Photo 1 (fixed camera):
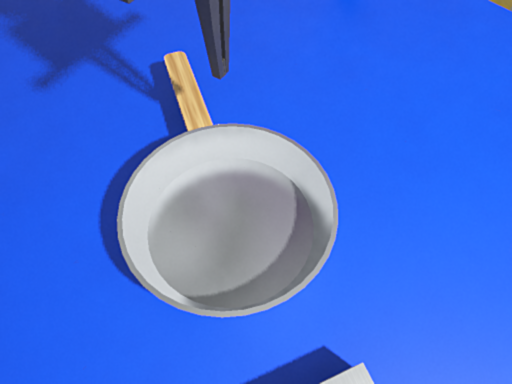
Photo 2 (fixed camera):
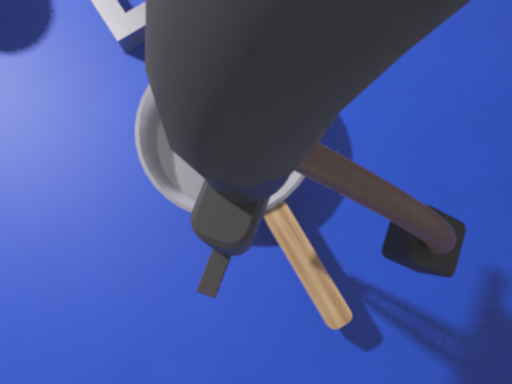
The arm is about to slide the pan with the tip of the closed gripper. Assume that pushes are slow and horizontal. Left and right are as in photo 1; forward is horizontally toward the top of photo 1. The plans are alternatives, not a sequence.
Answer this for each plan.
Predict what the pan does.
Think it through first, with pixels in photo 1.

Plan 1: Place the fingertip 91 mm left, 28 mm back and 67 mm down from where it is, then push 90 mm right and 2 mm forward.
Center of mass: (227, 210)
Path: (119, 159) to (223, 158)
Looking along the push, its line passes 47 mm left of the center of mass.
Pushing on the left turns it clockwise.
Answer: It slides, and turns clockwise by about 25° (seen from above).

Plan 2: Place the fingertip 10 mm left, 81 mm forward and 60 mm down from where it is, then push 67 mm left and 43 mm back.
Center of mass: (227, 210)
Path: (220, 70) to (146, 99)
Looking along the push, its line passes 137 mm right of the center of mass.
Pushing on the right turns it counterclockwise.
Answer: It slides, and turns counterclockwise by about 20° (seen from above).

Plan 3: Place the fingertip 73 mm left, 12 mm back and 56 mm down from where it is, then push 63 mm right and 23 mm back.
Center of mass: (227, 210)
Path: (139, 136) to (211, 158)
Looking along the push, its line passes 30 mm left of the center of mass.
Pushing on the left turns it clockwise.
Answer: It slides, and turns clockwise by about 10° (seen from above).

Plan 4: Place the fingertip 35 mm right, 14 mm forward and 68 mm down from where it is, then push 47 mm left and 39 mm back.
Center of mass: (227, 210)
Path: (265, 125) to (211, 158)
Looking along the push, its line passes 46 mm right of the center of mass.
Pushing on the right turns it counterclockwise.
Answer: It slides, and turns counterclockwise by about 20° (seen from above).

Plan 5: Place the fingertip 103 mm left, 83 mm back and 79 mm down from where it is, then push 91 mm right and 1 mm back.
Center of mass: (227, 210)
Path: (93, 223) to (207, 224)
Looking along the push, its line passes 11 mm right of the center of mass.
Pushing on the right turns it counterclockwise.
Answer: It slides, and turns counterclockwise by about 5° (seen from above).

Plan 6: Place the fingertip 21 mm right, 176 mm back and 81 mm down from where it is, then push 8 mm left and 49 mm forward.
Center of mass: (227, 210)
Path: (248, 349) to (237, 277)
Looking along the push, its line passes 1 mm right of the center of mass.
That leaves almost no lever to turn it.
Answer: It slides along with almost no turn.
